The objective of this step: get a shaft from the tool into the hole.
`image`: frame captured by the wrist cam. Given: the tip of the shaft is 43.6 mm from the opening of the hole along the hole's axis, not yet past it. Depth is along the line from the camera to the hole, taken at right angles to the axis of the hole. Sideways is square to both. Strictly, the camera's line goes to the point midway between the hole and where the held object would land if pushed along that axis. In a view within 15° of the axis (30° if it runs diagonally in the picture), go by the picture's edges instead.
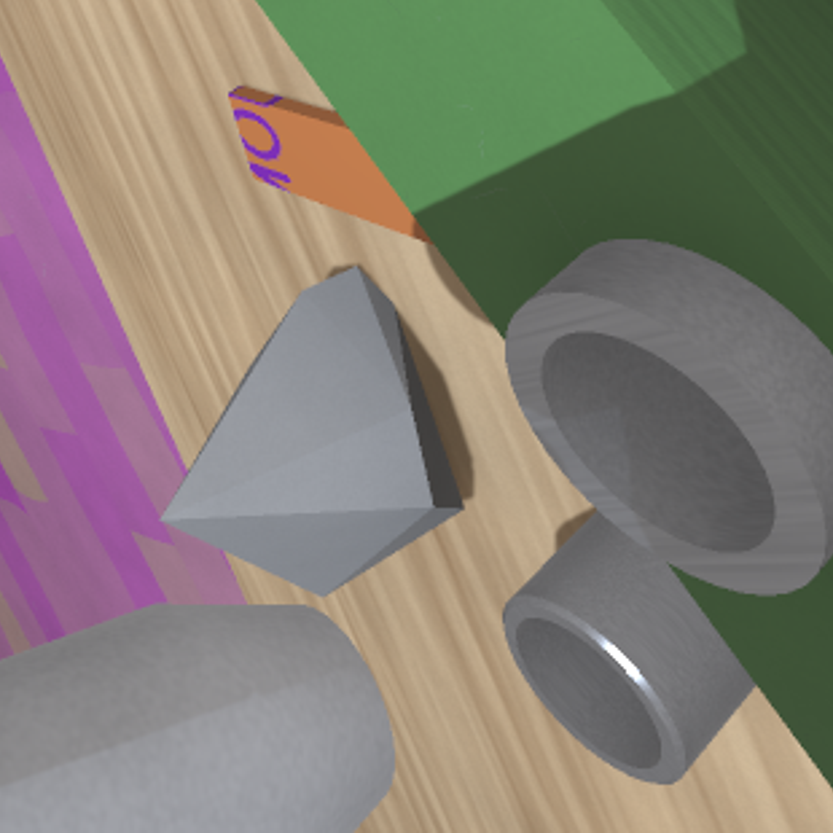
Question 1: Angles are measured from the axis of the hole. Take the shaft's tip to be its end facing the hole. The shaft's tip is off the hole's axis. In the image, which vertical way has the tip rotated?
Down
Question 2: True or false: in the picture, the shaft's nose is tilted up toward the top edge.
False
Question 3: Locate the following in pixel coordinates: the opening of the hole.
(649, 440)
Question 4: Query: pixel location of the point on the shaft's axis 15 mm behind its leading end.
(183, 765)
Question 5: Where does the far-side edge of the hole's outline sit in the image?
(603, 485)
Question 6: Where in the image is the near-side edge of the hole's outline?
(702, 389)
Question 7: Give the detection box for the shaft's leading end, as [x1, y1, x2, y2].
[271, 604, 394, 804]
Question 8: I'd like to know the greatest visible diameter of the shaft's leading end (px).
214
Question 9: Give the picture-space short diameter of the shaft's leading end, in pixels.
95
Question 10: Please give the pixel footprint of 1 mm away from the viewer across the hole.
5.8
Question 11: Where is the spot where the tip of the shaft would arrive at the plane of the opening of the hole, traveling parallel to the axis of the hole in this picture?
(631, 404)
